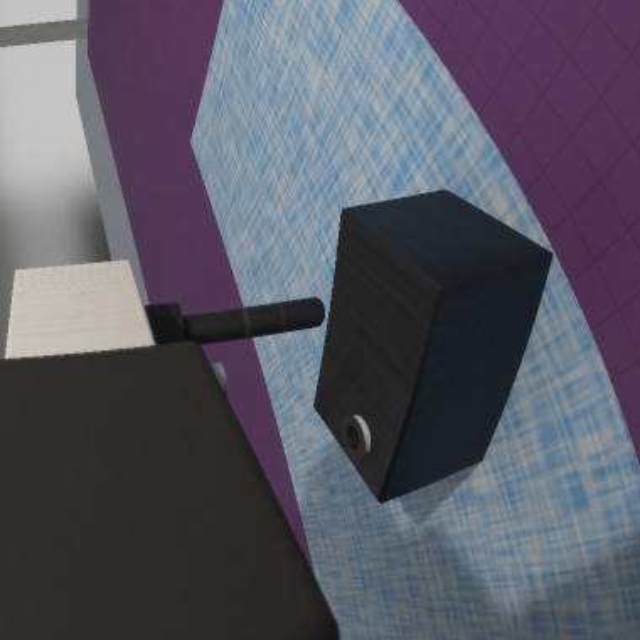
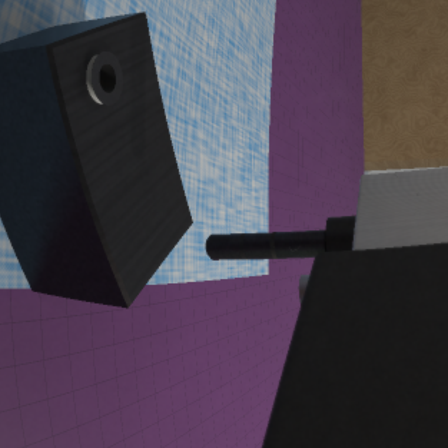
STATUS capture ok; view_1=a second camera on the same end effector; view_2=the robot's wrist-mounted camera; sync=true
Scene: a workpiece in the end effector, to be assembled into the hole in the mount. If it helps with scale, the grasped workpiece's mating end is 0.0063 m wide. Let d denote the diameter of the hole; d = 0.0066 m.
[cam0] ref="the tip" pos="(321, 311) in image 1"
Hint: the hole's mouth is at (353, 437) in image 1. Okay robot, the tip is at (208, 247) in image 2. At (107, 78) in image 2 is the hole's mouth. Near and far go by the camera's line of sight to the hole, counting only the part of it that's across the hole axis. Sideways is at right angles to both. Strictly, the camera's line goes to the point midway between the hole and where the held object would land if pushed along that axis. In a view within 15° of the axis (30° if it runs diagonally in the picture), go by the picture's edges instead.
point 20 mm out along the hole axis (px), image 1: (282, 458)
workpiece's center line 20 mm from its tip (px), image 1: (228, 325)
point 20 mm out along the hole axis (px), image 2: (181, 71)
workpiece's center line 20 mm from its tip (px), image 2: (288, 245)
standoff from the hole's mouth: 16 mm
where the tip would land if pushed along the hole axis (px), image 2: (153, 244)
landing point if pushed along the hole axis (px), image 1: (385, 295)
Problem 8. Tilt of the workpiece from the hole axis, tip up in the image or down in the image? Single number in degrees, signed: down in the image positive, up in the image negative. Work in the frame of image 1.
4
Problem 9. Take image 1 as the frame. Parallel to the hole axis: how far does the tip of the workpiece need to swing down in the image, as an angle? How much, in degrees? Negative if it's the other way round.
-4
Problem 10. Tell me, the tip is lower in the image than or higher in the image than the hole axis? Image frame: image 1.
higher
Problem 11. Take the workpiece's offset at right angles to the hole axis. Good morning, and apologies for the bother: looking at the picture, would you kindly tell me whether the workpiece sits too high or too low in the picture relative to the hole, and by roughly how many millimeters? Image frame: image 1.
Too high, by 30 mm
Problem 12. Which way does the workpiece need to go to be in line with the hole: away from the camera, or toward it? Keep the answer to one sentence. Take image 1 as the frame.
It needs to go away from the camera.
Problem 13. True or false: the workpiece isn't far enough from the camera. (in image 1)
True
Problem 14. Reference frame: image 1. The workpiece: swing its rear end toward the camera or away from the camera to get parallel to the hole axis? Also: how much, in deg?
3° toward
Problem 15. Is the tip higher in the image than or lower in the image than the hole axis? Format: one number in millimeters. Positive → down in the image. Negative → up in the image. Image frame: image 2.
39
